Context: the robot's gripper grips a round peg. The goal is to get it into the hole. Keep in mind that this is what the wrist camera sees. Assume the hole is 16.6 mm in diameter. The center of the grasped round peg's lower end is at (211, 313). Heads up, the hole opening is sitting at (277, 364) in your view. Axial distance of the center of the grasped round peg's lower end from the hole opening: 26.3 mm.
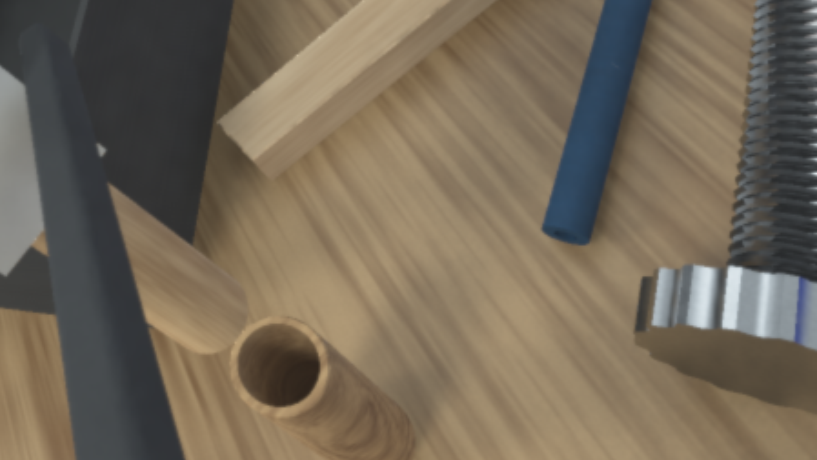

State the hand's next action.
Tilt the round peg's tail end 4 deg right and 3 deg down in the image, pivoting on its leading end. Shift the round peg 1 mm right and 1 mm down in the image. Then guide it straight in.
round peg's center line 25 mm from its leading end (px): (133, 258)
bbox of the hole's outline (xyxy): [237, 323, 320, 407]
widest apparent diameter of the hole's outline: 85 px
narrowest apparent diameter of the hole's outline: 82 px
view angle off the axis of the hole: 28 deg
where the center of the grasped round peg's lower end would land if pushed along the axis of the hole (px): (271, 361)
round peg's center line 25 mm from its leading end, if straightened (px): (143, 260)
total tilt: 5 deg
